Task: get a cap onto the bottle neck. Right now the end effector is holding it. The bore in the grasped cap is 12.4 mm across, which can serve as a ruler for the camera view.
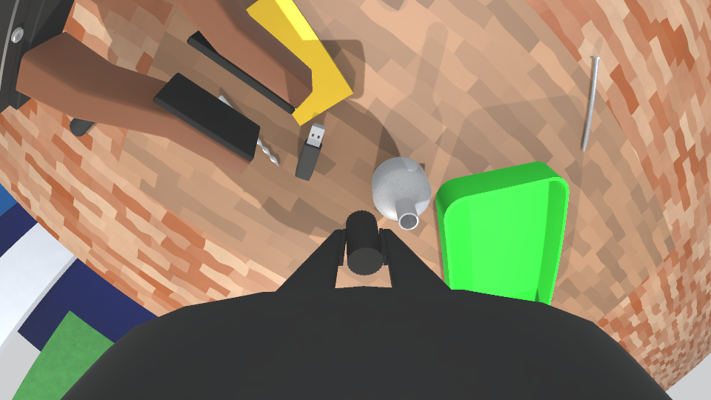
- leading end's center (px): (361, 223)
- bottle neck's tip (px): (408, 221)
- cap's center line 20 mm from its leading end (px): (363, 247)
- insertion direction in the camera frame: [0.01, -0.49, 0.87]
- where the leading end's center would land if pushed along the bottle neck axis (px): (361, 216)
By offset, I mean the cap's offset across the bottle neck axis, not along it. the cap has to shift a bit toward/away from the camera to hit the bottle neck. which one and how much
away, 6.9 mm
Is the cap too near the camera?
Yes
